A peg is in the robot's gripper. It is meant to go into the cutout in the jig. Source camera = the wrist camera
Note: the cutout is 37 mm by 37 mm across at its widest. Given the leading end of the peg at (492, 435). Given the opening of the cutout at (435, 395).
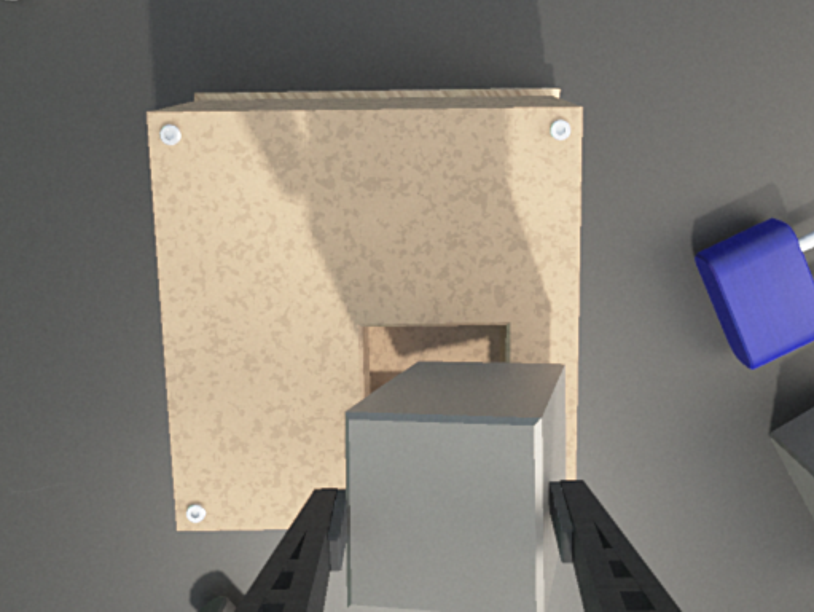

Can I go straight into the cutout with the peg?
No. Swing the peg's back end 11° right and 12° away from the camera, pivoting on its tip. Move the peg 13.5 mm left and 7.3 mm towards the camera. Then push it straight in.
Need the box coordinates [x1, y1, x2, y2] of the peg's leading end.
[424, 364, 562, 507]
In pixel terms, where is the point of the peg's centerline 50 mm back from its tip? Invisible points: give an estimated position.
(454, 495)
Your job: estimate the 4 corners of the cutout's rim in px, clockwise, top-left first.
(361, 328), (506, 325), (506, 460), (365, 463)
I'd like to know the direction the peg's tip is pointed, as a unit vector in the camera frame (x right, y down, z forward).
[0.20, -0.01, 0.98]
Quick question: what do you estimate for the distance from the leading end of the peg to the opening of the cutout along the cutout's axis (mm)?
11.4 mm
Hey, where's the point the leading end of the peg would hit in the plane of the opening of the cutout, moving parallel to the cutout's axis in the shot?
(489, 417)
